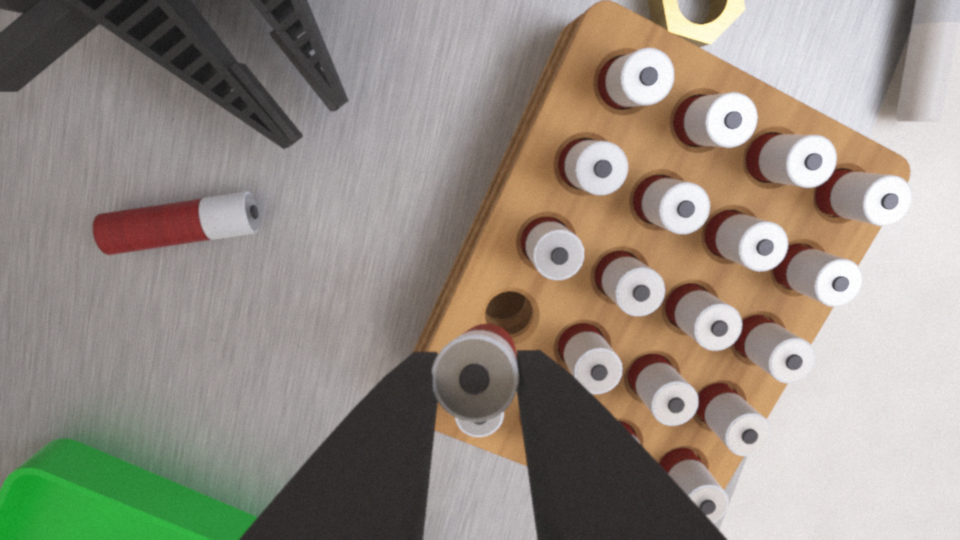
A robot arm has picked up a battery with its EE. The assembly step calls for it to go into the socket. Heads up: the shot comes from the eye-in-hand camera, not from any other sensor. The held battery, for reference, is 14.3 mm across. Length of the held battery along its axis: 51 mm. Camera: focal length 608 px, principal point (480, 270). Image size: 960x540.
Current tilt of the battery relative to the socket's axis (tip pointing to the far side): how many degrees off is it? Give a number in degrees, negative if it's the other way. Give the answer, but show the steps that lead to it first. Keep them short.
Tip at (486, 352)
50 mm back along its center line: (474, 378)
If it were straight, that would be at (510, 461)
The difference has a component of 83.4 px to the near side
At about 5.57 px/mm, that's 83.4 / 5.57 = 15.0 mm
Its back end leans asin(15.0 / 50) = 17° that way, so its tip points to the far side
Final answer: 17

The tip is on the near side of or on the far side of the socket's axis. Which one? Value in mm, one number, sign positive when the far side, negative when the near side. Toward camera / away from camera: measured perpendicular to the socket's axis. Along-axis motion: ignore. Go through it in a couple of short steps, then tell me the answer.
Tip at (486, 352), socket at (510, 316)
Gap along the axis ≈ 43.0 mm
Pushed straight in, it lands at (476, 303)
Its miss has a component of 22.4 px to the near side
Scale that way ≈ 3.03 px/mm
Offset = 22.4 / 3.03 = 7.4 mm
Final answer: -7.4

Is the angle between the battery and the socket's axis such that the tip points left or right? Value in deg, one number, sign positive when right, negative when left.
2
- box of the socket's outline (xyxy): [485, 292, 534, 339]
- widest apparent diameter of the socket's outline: 49 px
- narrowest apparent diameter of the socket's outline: 47 px
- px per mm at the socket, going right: 3.2
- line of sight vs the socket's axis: 19 deg
